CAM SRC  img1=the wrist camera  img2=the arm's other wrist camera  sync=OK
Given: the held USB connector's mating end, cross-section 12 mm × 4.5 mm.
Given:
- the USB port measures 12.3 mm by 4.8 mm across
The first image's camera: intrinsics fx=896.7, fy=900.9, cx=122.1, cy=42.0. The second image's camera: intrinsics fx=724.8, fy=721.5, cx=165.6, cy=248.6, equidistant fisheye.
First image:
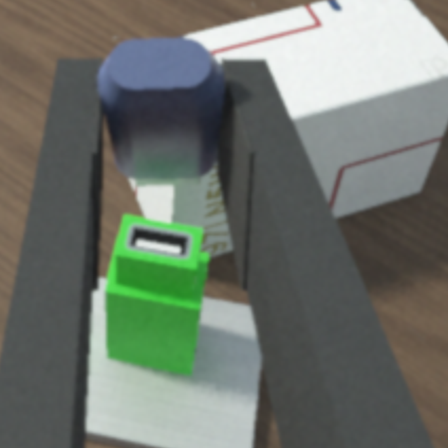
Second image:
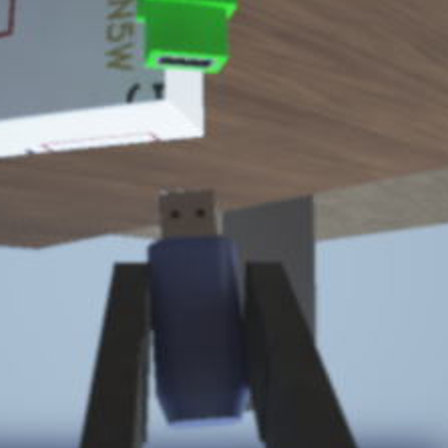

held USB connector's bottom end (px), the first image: (167, 174)
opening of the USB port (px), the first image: (159, 241)
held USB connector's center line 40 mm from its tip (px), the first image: (161, 90)
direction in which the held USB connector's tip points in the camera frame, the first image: [0.06, 0.44, 0.90]
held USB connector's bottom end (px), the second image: (185, 195)
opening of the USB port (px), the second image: (185, 61)
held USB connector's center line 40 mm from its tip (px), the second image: (201, 375)
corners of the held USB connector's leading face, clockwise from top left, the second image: (157, 192), (213, 188), (212, 198), (158, 202)
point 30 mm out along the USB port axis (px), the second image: (186, 185)
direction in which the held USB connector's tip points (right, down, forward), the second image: [-0.06, -0.90, 0.42]
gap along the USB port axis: 33.6 mm
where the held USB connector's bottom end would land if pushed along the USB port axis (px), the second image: (184, 51)
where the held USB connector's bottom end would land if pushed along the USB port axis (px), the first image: (161, 267)

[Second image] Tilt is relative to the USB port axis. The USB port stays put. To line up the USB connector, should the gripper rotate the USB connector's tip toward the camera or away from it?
Rotate the tip 18° toward the camera.

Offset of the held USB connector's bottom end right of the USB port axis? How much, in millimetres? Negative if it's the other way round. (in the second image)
-0.1

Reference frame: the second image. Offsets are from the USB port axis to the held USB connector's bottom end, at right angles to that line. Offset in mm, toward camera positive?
6.5 mm

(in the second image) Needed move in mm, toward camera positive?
-6.5 mm

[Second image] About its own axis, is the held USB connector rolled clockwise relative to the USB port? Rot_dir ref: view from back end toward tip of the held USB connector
no

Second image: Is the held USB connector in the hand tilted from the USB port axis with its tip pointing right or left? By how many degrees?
left, 4°
